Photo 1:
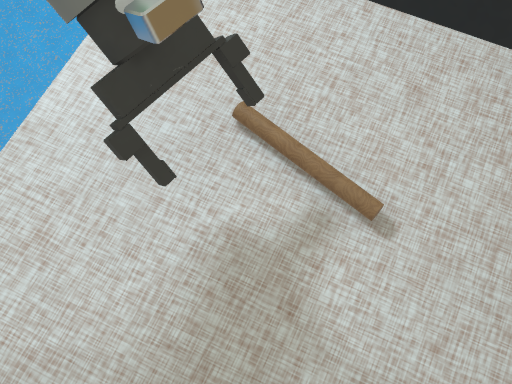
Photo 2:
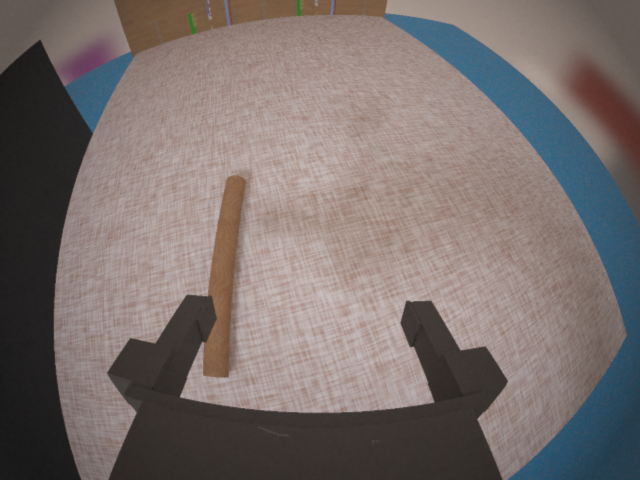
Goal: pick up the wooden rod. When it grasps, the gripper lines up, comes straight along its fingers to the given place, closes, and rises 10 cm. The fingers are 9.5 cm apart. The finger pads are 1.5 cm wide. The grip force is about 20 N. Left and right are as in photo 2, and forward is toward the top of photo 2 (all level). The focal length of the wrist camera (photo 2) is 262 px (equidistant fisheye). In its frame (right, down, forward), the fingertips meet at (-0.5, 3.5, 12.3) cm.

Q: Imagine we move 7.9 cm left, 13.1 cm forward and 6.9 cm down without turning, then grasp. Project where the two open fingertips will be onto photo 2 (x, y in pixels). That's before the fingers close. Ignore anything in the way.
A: (187, 186) and (277, 185)

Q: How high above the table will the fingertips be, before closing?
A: 1.5 cm

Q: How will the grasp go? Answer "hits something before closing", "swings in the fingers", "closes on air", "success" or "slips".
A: success
